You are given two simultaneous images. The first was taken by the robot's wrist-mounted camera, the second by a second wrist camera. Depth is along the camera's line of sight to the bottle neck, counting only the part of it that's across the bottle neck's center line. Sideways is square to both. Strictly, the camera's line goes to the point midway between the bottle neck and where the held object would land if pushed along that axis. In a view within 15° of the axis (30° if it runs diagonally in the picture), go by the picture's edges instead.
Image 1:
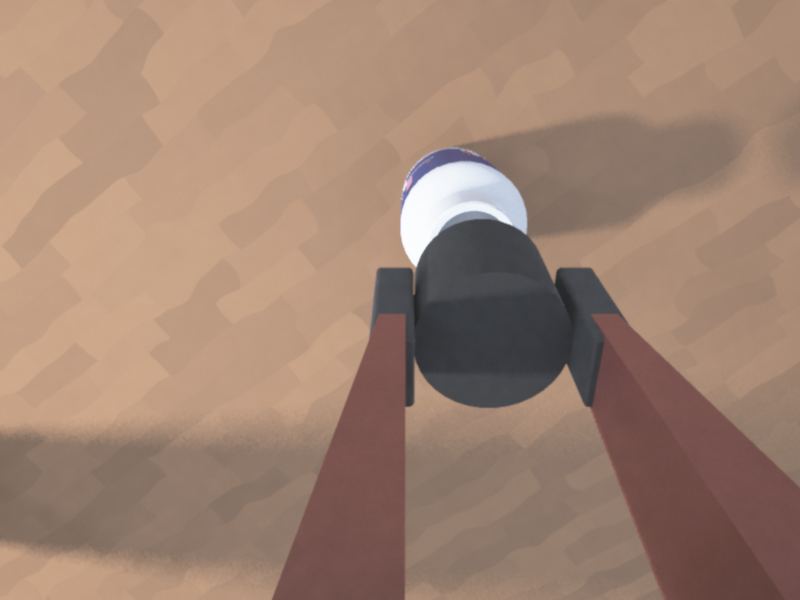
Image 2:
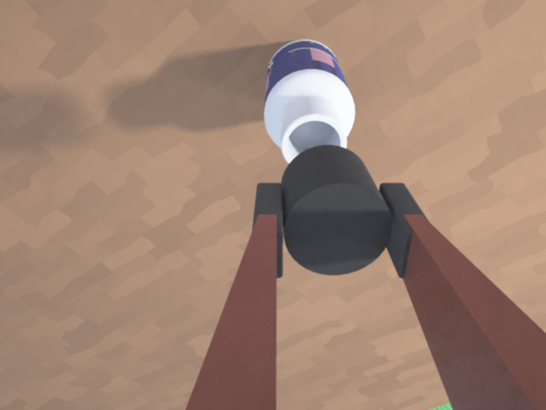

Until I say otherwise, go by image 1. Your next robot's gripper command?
Swing the held cap's back end 4 deg right and 7 deg closer to the camera, pivoting on its leading end. Shift the held cap 2 mm right and 1 mm farther from the camera. Then push it straight on.
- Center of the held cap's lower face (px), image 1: (479, 279)
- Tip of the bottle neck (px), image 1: (472, 248)
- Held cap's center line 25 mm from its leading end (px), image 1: (489, 332)
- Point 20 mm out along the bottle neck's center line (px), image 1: (481, 268)
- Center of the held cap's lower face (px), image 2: (324, 186)
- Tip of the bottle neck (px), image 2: (313, 145)
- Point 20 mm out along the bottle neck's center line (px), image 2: (317, 171)
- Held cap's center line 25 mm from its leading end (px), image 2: (335, 223)
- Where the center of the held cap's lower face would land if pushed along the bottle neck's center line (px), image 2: (317, 145)
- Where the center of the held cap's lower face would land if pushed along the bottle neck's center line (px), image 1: (467, 248)
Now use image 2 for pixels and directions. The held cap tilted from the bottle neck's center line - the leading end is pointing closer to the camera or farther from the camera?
Farther
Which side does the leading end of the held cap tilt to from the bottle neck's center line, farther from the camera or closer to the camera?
Farther
